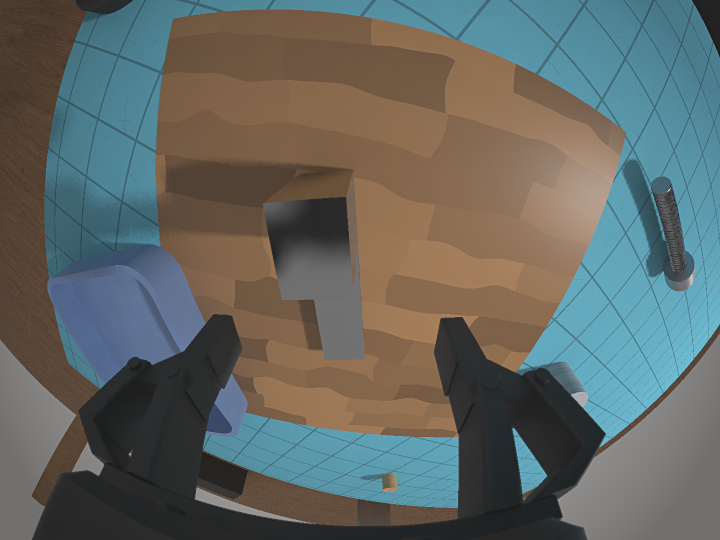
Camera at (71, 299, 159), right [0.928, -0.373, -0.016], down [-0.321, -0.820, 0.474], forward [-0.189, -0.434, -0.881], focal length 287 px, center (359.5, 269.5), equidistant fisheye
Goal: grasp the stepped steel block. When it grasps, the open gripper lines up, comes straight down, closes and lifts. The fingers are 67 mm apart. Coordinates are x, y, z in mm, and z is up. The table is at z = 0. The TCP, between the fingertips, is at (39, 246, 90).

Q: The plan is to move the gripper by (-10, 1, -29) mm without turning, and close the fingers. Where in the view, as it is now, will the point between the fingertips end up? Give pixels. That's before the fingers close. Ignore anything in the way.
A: (316, 293)

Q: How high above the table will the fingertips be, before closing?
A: 61 mm

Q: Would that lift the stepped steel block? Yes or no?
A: Yes

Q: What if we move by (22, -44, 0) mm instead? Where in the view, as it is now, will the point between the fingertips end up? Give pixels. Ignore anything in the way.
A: (430, 396)

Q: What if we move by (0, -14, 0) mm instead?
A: (350, 364)

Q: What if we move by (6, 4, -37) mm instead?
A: (350, 266)

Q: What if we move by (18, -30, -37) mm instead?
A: (402, 317)

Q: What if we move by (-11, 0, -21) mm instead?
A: (312, 308)

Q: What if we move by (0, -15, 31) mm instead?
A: (348, 443)

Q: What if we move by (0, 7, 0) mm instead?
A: (324, 320)

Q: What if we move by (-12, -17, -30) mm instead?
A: (331, 325)
